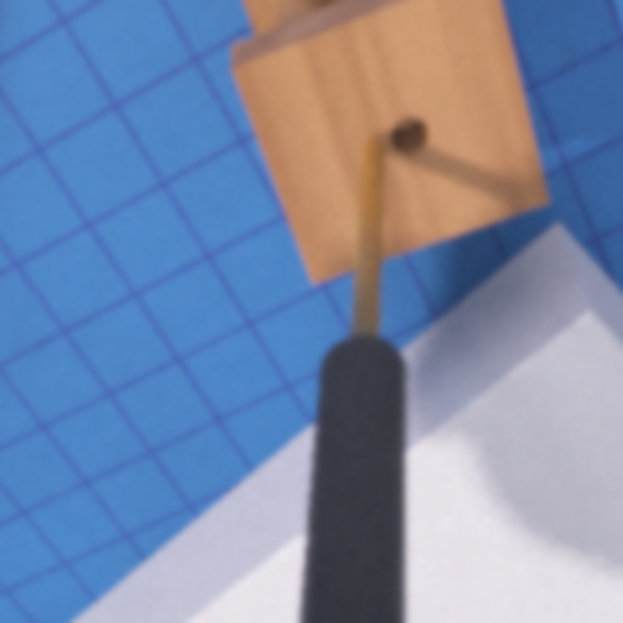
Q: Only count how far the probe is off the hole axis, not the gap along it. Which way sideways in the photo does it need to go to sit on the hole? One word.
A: right
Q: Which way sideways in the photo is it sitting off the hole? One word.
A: left
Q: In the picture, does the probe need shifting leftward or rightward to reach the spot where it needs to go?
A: It needs shifting rightward.
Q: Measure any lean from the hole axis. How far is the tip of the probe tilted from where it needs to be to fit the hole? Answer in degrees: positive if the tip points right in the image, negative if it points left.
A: +5°
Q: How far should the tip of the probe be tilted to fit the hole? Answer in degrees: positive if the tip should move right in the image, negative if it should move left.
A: -5°
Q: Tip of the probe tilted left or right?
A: Right
